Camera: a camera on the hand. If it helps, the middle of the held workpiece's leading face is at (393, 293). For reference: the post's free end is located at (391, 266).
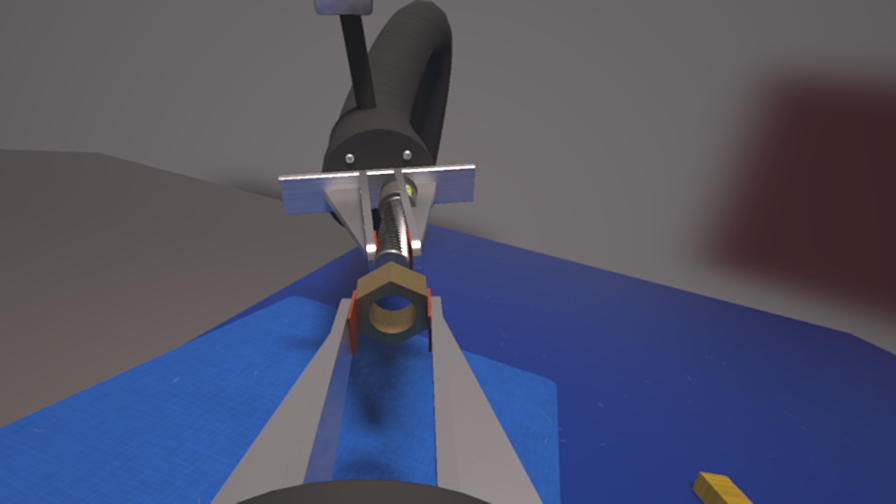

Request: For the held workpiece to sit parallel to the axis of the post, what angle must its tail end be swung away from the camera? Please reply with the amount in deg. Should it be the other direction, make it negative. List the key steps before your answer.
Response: Leading end at (393, 293)
10 mm back along its center line: (392, 308)
If it were straight, that would be at (391, 309)
The difference has a component of 0.2 px toward the camera
At about 2.17 px/mm, that's 0.2 / 2.17 = 0.1 mm
Its tail end leans asin(0.1 / 10) = 1° that way, so its leading end points away from the camera
=> 1
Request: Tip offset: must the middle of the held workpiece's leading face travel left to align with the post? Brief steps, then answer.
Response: Leading end at (393, 293), post at (391, 266)
Gap along the axis ≈ 20.3 mm
Pushed straight on, it lands at (395, 266)
Its miss has a component of 4.0 px right
Scale that way ≈ 2.34 px/mm
Offset = 4.0 / 2.34 = 1.7 mm
=> Yes
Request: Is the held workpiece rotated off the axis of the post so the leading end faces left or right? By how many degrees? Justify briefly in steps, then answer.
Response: Leading end at (393, 293)
10 mm back along its center line: (392, 308)
If it were straight, that would be at (391, 309)
The difference has a component of 1.2 px right
At about 2.71 px/mm, that's 1.2 / 2.71 = 0.4 mm
Its tail end leans asin(0.4 / 10) = 2° that way, so its leading end points left
=> Left, 2°
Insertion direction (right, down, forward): [-0.04, -0.50, 0.87]
